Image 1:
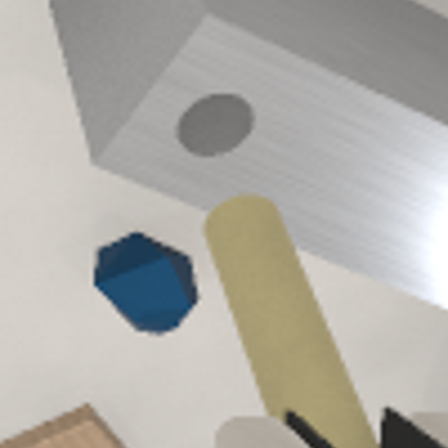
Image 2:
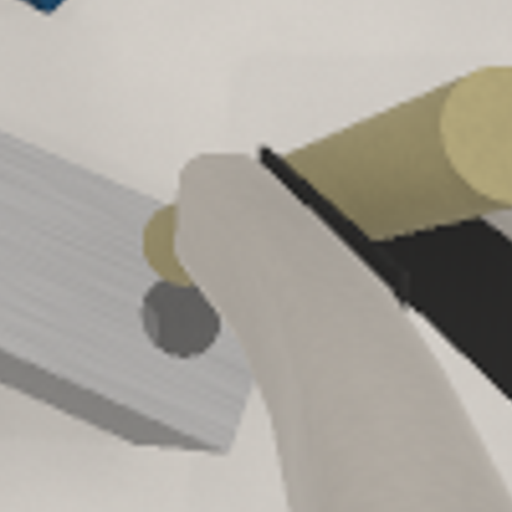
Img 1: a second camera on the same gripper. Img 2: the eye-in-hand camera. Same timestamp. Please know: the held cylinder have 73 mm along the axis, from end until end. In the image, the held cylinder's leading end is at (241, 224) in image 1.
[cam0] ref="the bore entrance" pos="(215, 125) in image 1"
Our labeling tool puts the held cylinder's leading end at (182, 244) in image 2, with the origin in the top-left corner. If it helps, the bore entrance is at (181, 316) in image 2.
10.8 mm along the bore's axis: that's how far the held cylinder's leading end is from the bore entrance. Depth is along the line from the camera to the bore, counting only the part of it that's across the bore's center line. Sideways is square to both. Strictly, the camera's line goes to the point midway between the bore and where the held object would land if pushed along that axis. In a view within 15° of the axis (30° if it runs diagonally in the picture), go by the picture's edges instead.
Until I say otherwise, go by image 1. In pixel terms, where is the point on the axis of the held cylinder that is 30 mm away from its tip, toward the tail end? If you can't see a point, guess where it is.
(308, 397)

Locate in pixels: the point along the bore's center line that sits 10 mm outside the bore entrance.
(234, 172)

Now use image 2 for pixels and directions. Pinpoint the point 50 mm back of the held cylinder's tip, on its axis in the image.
(366, 182)

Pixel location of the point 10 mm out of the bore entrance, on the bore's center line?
(206, 311)

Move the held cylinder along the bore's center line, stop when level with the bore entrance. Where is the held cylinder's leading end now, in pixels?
(156, 253)

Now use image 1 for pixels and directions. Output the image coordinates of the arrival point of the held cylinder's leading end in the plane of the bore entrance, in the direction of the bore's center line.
(221, 172)

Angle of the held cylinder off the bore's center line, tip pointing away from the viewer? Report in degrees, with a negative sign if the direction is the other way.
0.5

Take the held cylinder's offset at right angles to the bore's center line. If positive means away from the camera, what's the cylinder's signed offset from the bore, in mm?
+7.9 mm

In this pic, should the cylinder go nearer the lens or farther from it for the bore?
Nearer
